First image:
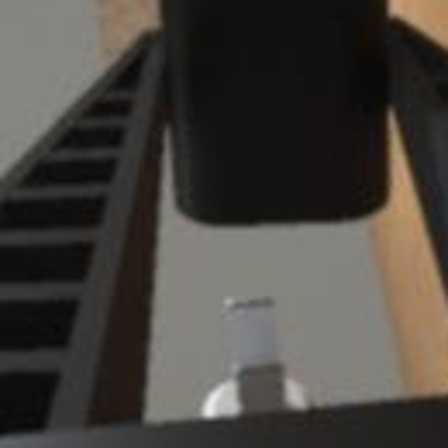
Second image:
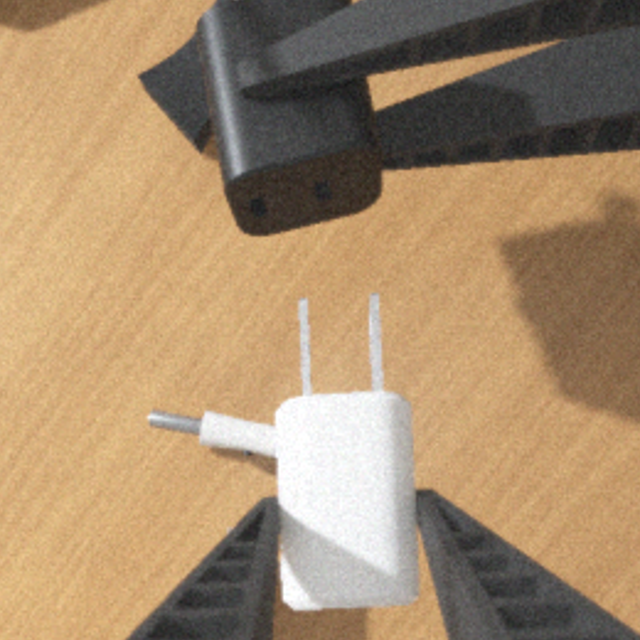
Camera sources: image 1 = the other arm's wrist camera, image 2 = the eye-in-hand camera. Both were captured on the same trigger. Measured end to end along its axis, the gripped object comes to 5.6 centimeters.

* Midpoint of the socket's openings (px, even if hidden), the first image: (274, 162)
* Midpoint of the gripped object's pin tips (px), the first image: (254, 331)
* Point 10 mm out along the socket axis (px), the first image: (277, 228)
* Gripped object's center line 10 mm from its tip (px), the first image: (258, 385)
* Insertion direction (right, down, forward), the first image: [-0.08, -0.93, -0.37]
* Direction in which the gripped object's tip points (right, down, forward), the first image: [-0.11, -0.86, -0.49]
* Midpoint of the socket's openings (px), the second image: (290, 199)
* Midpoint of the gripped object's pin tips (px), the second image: (338, 300)
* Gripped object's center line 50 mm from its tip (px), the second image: (350, 574)
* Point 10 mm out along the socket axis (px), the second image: (299, 249)
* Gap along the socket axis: 22.7 mm
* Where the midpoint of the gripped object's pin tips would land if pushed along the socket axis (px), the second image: (316, 182)
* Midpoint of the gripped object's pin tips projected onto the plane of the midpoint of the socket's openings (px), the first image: (246, 181)

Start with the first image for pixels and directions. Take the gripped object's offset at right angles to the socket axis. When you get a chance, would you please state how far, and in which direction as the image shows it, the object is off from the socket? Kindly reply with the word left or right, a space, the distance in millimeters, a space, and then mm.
left 3.7 mm

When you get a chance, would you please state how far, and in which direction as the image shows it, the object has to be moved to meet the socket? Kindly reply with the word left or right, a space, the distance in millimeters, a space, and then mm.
right 3.7 mm

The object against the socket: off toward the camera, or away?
toward the camera

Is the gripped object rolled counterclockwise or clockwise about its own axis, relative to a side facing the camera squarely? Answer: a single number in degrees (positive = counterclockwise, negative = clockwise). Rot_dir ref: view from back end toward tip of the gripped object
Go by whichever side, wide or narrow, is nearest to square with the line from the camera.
-2.4

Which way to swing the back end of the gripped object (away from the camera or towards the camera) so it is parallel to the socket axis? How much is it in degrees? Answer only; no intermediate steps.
Towards, 8.0°

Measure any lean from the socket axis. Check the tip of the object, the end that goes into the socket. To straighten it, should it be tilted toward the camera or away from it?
Away from it
